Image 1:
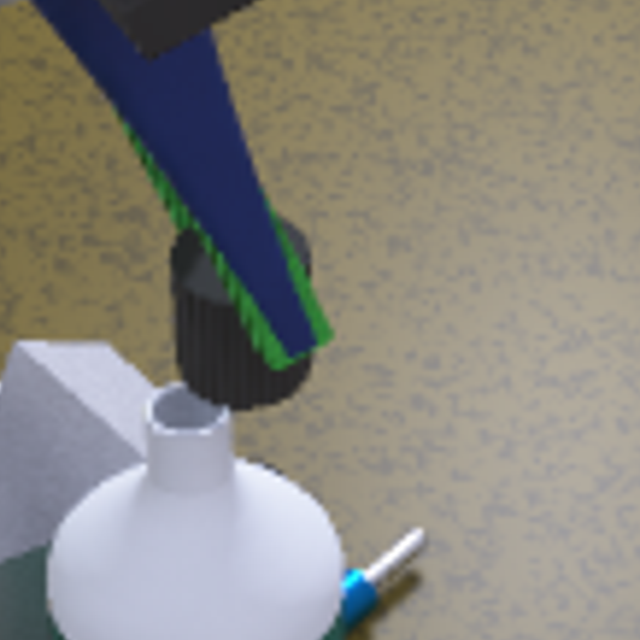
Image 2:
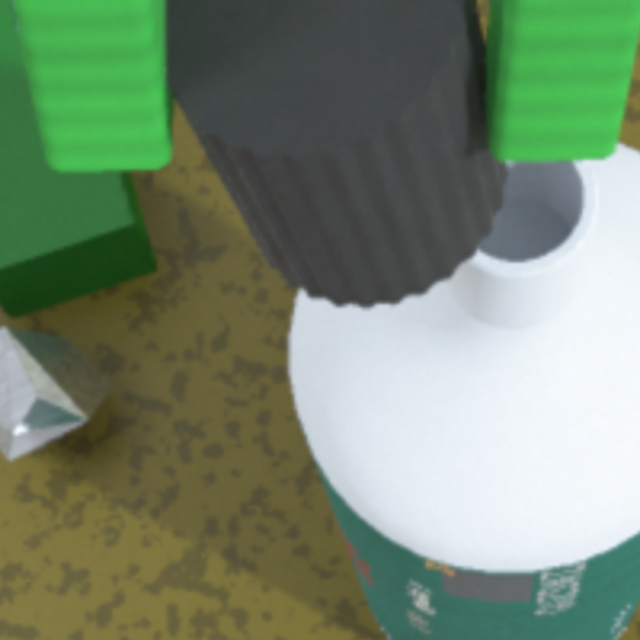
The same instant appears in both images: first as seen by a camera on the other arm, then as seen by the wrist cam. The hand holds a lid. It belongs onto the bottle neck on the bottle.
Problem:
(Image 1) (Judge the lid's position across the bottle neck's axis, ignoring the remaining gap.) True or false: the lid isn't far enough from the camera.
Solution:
True
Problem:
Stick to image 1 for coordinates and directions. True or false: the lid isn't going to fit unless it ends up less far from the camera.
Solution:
False
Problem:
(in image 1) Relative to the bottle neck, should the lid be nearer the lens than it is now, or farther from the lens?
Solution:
Farther
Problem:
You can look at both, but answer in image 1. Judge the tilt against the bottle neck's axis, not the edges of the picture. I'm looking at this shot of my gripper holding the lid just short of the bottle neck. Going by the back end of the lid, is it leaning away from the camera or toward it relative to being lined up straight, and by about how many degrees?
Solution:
Toward the camera, 7°
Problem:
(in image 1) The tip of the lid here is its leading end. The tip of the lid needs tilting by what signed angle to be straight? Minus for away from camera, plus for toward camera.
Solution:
+7°
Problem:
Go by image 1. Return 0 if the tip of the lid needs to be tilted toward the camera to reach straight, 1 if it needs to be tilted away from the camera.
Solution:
0
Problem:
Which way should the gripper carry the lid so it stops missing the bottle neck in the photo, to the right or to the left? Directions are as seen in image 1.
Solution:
It should carry it to the left.
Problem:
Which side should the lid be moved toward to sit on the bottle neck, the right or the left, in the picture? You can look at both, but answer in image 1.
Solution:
left
